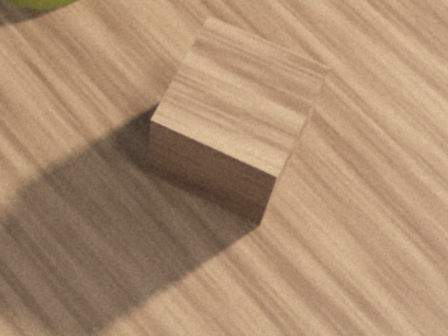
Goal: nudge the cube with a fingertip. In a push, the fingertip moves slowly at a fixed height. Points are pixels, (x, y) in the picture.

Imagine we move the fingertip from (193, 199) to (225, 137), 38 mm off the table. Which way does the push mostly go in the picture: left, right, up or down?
up

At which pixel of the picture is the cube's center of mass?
(234, 123)

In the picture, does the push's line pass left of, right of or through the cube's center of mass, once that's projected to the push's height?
Through it

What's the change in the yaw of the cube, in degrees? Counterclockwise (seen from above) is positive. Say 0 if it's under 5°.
0
